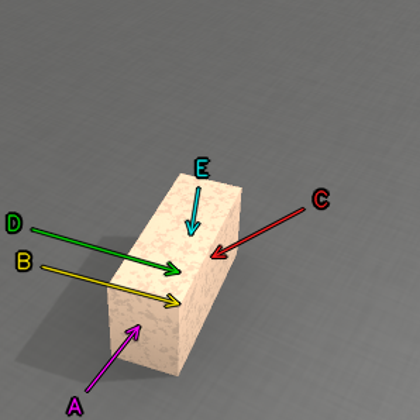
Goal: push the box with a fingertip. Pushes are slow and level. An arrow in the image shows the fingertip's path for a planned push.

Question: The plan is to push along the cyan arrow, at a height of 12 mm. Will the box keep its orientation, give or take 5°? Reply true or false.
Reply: true
